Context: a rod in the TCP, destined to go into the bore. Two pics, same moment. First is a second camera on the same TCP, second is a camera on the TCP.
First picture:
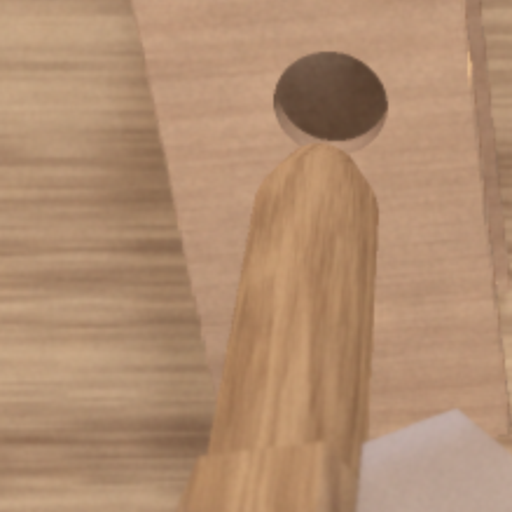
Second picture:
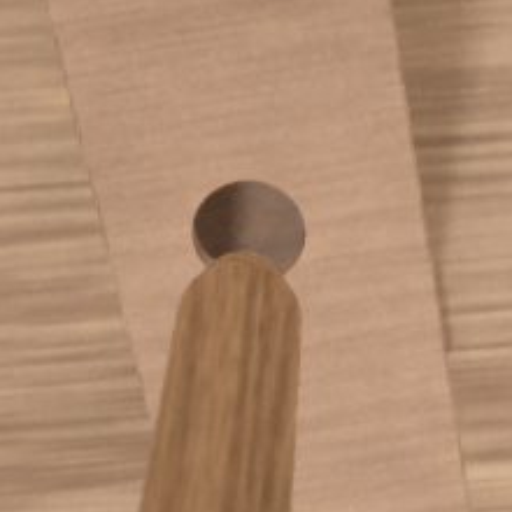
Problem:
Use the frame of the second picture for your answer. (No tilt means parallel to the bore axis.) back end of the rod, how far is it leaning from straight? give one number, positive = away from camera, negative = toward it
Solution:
+1.9°
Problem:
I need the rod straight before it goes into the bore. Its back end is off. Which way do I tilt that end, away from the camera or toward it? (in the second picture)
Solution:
Toward the camera.
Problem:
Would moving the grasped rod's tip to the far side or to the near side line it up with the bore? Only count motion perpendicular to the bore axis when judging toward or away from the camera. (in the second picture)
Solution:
far side
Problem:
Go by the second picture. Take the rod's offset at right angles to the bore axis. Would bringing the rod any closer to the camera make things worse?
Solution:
Yes
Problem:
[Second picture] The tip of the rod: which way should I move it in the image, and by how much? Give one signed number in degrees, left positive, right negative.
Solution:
2.0°
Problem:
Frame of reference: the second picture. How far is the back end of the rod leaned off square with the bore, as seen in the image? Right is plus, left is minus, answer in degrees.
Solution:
-2.0°
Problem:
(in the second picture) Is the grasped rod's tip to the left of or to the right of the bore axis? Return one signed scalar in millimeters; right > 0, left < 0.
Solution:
-0.3
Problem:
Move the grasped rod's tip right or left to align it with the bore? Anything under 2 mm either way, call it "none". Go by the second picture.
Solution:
none
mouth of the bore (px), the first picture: (330, 104)
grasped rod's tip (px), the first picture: (319, 179)
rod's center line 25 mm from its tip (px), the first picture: (305, 302)
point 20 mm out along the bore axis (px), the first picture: (314, 190)
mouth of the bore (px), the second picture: (248, 233)
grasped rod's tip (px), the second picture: (243, 287)
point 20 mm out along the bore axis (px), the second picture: (245, 308)
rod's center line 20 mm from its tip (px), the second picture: (232, 380)
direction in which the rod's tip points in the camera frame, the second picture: [-0.05, -0.49, 0.87]
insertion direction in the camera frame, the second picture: [-0.08, -0.46, 0.88]
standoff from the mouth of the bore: 16.3 mm
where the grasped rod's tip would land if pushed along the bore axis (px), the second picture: (246, 227)
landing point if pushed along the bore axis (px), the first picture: (332, 111)
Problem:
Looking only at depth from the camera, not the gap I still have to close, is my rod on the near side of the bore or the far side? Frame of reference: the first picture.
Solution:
It's on the far side.
